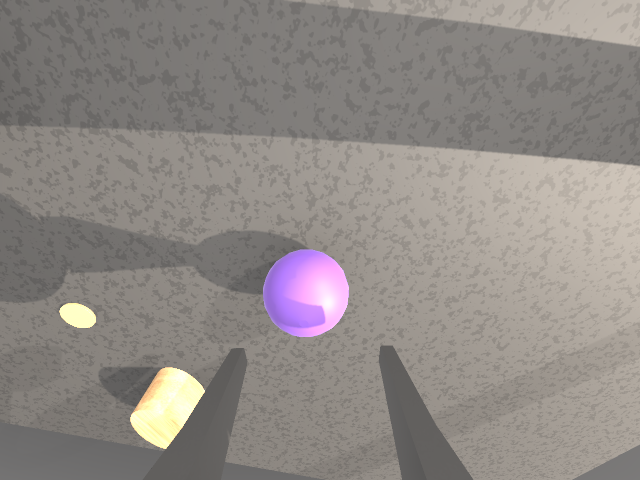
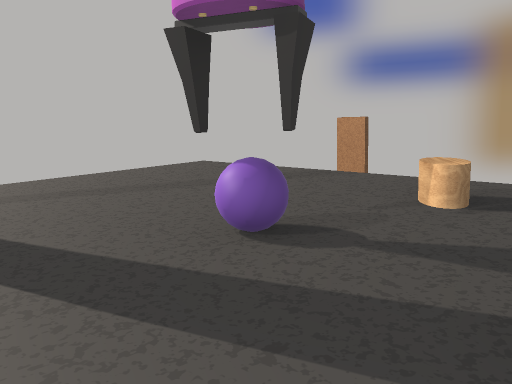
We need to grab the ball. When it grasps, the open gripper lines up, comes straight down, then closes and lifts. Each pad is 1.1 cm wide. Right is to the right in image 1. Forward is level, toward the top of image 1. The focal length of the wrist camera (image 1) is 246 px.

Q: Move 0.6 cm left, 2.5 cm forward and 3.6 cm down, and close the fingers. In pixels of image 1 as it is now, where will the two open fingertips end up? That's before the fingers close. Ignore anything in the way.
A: (246, 264) and (358, 262)

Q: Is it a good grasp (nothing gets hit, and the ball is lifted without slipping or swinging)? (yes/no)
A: no

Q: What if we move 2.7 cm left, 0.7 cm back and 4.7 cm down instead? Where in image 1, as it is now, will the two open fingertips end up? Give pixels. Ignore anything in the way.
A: (225, 297) and (319, 295)

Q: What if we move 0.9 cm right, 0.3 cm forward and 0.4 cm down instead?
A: (267, 341) and (398, 339)

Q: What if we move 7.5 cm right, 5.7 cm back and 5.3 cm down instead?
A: (375, 344) and (456, 342)

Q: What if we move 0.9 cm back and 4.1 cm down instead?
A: (265, 305) and (363, 303)
